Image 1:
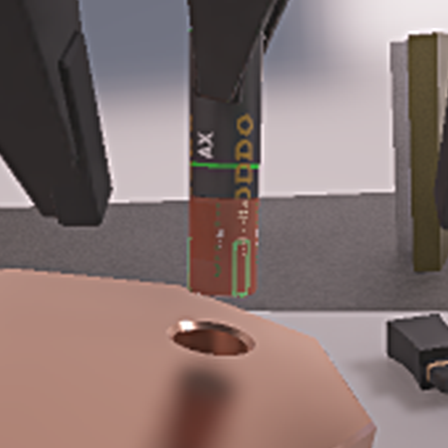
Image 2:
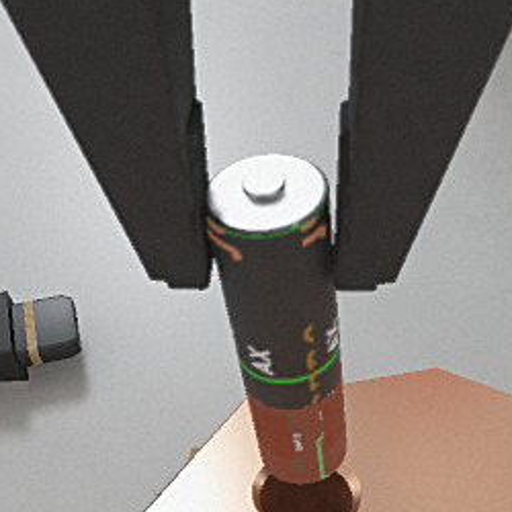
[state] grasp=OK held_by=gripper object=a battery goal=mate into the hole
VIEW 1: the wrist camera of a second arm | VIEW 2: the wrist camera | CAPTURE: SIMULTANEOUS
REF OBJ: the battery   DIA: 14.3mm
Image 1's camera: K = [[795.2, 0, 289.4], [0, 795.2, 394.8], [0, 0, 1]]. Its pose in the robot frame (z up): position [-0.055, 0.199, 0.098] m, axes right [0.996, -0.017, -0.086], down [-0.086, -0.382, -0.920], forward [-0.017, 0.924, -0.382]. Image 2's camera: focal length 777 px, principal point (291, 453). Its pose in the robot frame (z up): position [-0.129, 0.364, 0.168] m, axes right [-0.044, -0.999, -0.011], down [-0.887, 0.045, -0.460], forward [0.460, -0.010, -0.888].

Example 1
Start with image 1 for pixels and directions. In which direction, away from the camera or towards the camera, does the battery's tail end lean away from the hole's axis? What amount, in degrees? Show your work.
If it were straight, the battery would be seen about 72° from end-on
It's seen about 80° from end-on
Its tail end leans 80 - 72 = 8° away from the camera, so its tip points towards the camera
So: away, 8°

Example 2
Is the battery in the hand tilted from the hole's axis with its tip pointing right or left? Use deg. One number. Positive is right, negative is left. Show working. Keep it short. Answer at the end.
Tip at (222, 291)
30 mm back along its center line: (224, 141)
If it were straight, that would be at (244, 145)
The difference has a component of 20.5 px left
At about 5.15 px/mm, that's 20.5 / 5.15 = 4.0 mm
Its tail end leans asin(4.0 / 30) = 8° that way, so its tip points right
So: 8

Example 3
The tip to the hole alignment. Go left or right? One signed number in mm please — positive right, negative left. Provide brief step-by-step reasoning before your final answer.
Tip at (222, 291), hole at (211, 337)
Gap along the axis ≈ 10.3 mm
Pushed straight in, it lands at (214, 336)
Its miss has a component of 3.3 px right
Scale that way ≈ 4.7 px/mm
Offset = 3.3 / 4.7 = 0.7 mm
So: -0.7
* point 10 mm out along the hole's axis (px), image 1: (218, 293)
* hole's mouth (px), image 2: (306, 491)
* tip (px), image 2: (303, 448)
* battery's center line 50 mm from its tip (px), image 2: (264, 190)
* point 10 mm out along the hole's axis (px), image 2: (308, 452)
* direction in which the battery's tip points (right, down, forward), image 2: [0.10, 0.57, 0.82]
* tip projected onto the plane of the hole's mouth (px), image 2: (301, 488)
